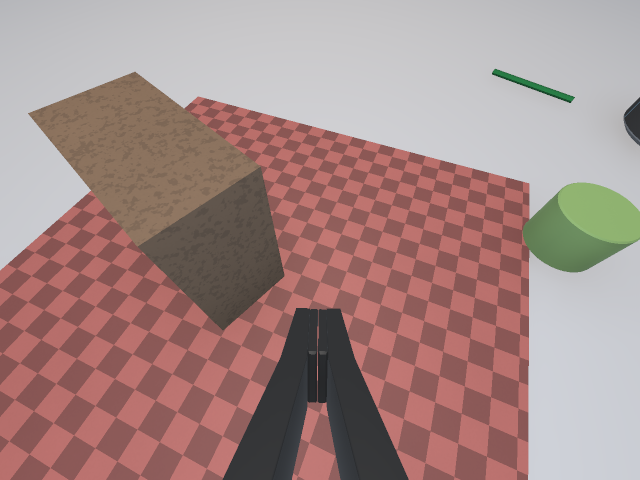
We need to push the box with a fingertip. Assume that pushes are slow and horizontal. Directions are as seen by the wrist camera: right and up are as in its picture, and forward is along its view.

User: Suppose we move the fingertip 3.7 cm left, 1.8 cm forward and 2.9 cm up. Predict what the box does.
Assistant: It slides along with almost no turn.

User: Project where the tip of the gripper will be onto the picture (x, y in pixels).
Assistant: [220, 237]
